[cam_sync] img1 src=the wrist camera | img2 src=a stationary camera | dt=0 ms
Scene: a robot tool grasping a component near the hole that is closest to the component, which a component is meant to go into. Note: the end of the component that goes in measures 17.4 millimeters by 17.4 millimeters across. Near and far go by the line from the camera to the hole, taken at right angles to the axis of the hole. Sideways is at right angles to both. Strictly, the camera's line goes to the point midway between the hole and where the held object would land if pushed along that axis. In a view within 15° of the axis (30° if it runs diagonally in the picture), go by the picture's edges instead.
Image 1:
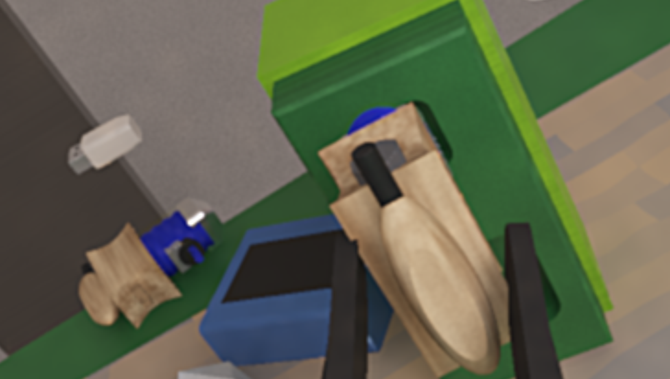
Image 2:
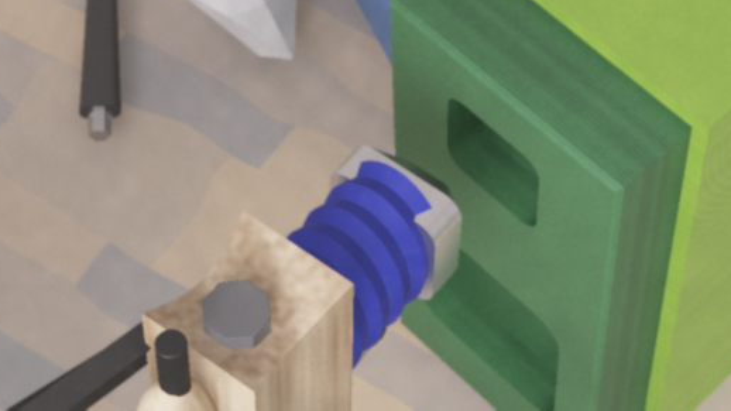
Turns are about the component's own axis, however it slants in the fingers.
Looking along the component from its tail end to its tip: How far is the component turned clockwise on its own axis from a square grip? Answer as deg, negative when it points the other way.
-23
